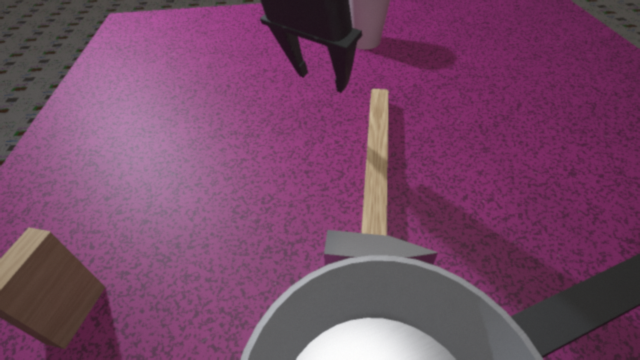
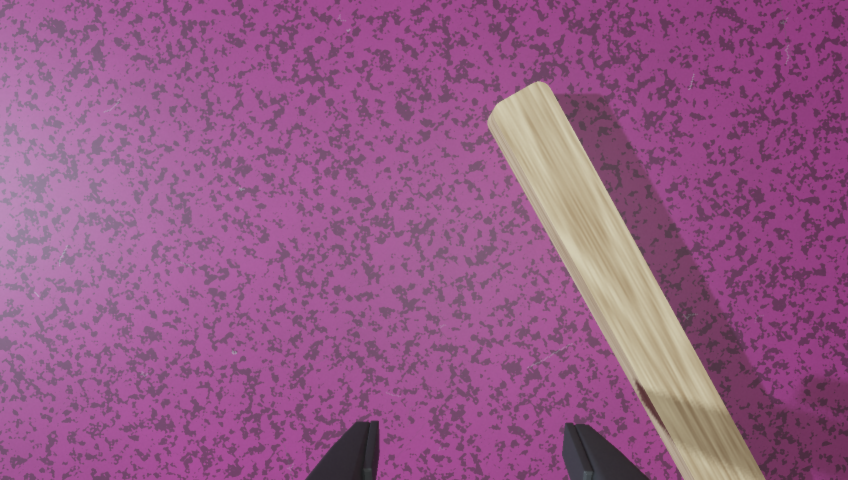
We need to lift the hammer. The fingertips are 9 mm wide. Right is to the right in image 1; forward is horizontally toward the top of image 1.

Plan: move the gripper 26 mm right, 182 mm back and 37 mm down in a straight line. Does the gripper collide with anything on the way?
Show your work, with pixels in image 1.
Path of the gripper's tip: [322, 82] to [360, 269]
Height above the table: 65 mm to 28 mm
After 165 mm, a finger hits the pan at [393, 256].
Answer: Yes.
